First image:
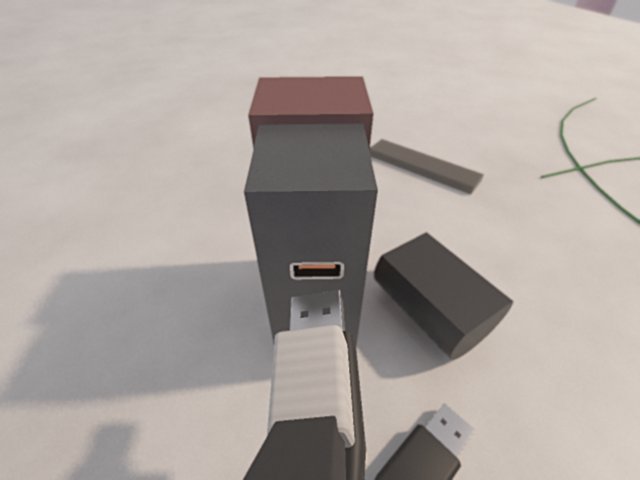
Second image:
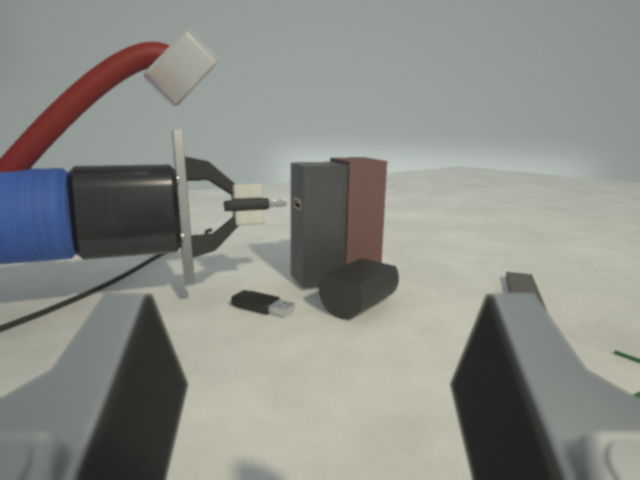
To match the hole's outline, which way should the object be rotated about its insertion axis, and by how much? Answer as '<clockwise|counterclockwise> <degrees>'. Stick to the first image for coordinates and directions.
clockwise 13

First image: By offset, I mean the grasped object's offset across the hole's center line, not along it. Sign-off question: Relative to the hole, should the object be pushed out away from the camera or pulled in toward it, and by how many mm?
Out away from the camera, 0.8 mm

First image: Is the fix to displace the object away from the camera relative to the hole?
Yes

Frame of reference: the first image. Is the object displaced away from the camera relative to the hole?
No
